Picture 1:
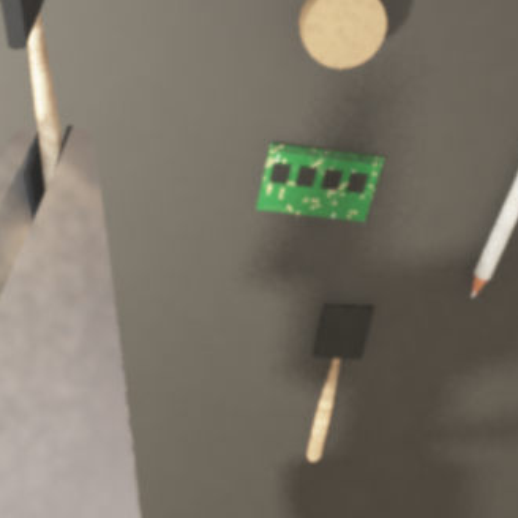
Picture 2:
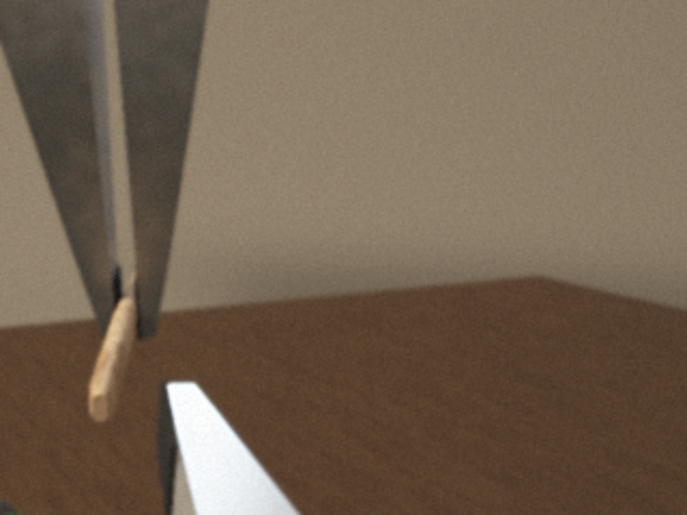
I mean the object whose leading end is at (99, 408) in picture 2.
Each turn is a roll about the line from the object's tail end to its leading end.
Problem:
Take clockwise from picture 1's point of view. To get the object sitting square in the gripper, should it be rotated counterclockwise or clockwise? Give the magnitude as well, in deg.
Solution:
Clockwise, 4 degrees
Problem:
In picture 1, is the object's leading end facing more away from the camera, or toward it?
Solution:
Away
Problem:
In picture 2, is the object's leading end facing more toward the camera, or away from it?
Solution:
Toward
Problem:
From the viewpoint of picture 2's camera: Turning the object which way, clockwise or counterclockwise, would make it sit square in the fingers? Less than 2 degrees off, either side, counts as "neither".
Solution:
Counterclockwise
